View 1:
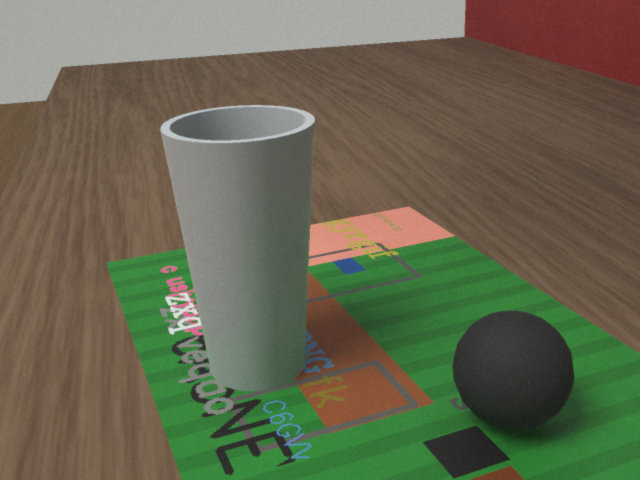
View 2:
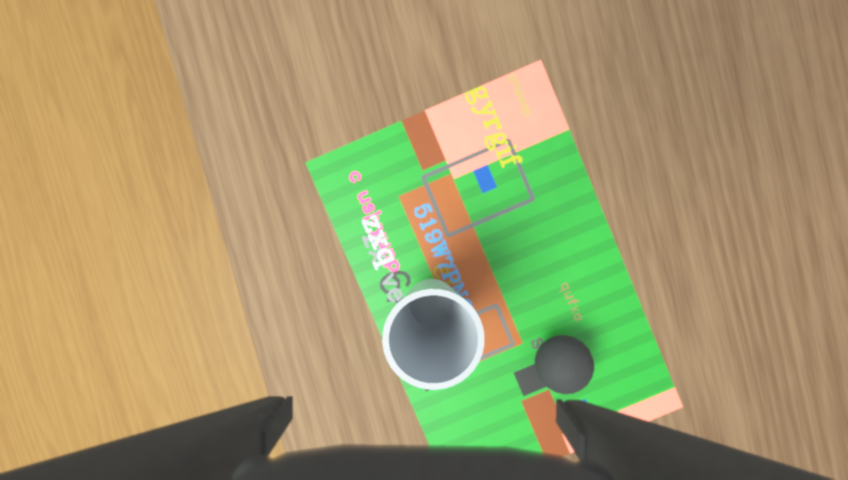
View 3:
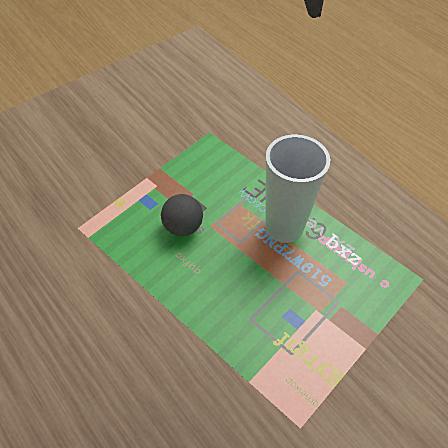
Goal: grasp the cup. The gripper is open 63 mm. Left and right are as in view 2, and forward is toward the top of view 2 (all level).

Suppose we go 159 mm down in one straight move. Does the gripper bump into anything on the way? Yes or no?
No
